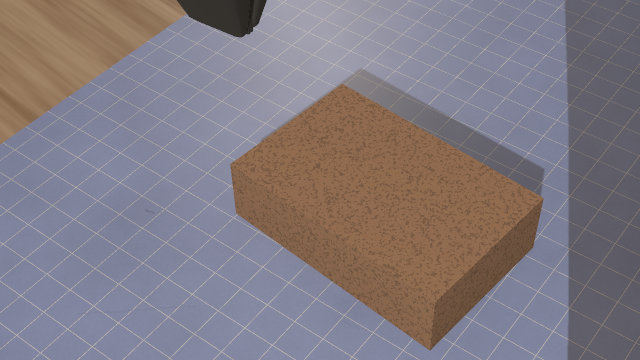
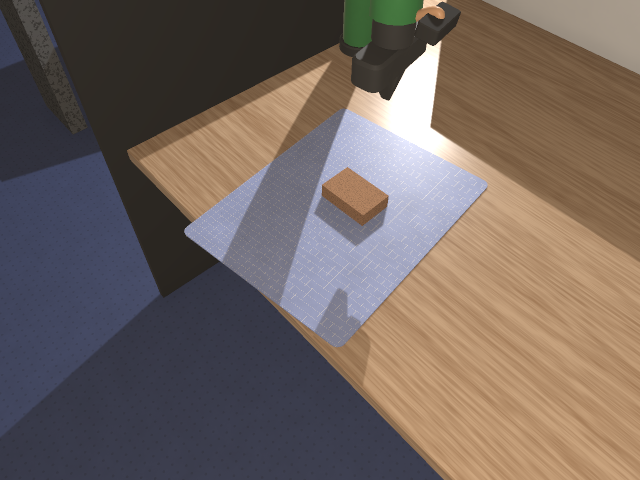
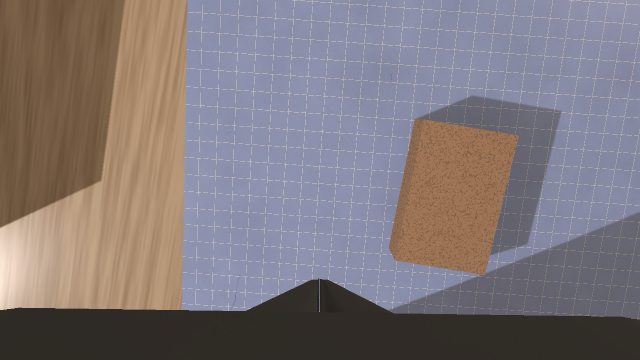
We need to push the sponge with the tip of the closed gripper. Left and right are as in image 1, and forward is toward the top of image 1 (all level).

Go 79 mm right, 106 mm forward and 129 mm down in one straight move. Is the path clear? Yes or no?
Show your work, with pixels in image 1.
Path of the gripper's tip: (223, 22) to (477, 130)
Height above the table: 158 mm to 29 mm
Nothing is in the way.
Answer: Yes
